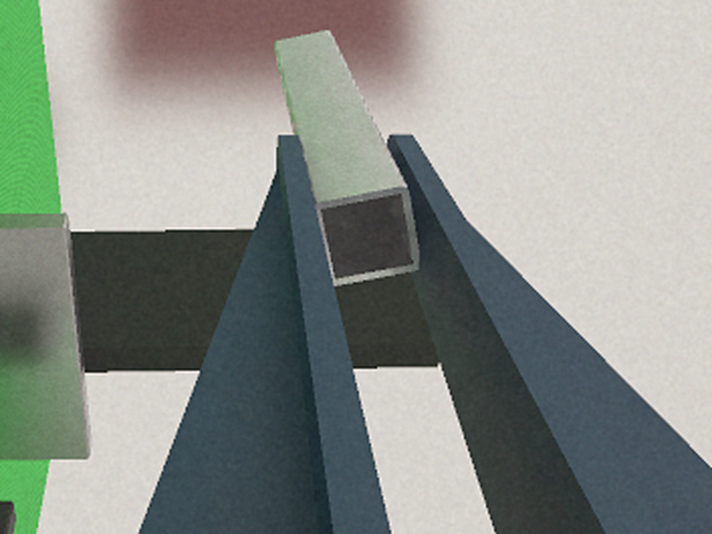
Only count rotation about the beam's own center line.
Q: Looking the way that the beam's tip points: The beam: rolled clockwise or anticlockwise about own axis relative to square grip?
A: anticlockwise
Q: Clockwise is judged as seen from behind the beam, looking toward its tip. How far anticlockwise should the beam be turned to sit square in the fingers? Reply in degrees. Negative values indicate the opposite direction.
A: -12
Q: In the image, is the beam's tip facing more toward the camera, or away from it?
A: away
